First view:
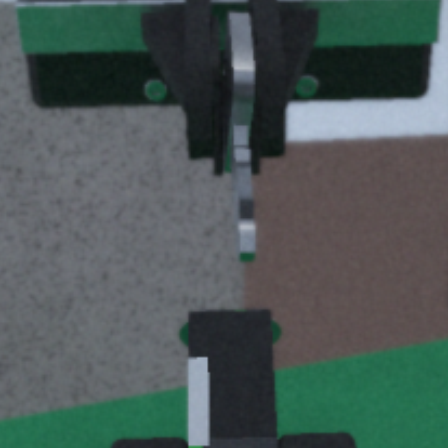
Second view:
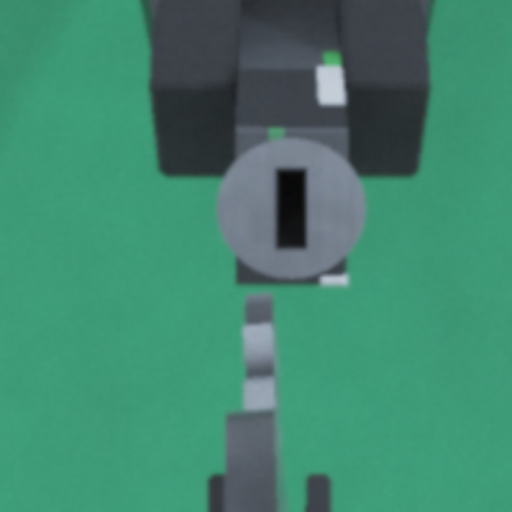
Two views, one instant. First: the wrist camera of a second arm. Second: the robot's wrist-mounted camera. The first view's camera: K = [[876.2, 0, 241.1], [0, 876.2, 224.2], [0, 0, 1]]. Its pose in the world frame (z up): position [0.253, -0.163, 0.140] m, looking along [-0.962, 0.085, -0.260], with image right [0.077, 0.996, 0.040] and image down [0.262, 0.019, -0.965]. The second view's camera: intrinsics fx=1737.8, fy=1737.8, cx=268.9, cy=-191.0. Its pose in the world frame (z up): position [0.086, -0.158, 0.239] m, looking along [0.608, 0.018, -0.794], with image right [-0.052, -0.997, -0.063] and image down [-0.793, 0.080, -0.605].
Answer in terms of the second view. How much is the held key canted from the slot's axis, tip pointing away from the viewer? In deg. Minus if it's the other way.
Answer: -8
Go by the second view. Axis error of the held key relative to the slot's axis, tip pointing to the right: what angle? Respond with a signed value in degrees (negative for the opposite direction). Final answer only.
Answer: -1
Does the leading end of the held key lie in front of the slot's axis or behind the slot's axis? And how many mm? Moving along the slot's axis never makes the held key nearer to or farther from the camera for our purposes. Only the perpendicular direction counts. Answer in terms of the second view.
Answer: behind, 3 mm
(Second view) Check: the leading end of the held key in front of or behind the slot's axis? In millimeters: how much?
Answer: behind, 3 mm
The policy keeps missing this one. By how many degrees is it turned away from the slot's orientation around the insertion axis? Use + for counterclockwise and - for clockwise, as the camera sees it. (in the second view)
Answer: 6°
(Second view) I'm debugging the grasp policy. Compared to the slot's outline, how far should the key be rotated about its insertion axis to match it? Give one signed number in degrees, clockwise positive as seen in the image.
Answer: 6°
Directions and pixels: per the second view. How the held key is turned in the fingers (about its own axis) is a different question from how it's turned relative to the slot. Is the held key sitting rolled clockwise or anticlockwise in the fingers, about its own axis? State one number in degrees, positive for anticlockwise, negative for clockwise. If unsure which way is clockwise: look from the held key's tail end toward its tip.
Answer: +5
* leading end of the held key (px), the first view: (247, 256)
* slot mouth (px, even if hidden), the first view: (230, 334)
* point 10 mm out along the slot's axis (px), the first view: (228, 265)
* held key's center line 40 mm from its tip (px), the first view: (234, 68)
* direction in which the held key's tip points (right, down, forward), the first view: [0.05, 0.76, -0.65]
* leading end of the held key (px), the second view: (260, 305)
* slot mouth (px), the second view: (291, 208)
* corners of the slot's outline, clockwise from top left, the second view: (274, 167), (307, 167), (307, 249), (274, 249)
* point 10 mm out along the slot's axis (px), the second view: (292, 258)
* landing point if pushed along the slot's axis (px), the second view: (261, 237)
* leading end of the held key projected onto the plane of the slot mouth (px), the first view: (250, 342)
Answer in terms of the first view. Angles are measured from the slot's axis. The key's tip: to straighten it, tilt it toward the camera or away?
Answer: Away, by 8°.
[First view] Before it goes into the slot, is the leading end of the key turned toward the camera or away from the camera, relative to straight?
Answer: toward
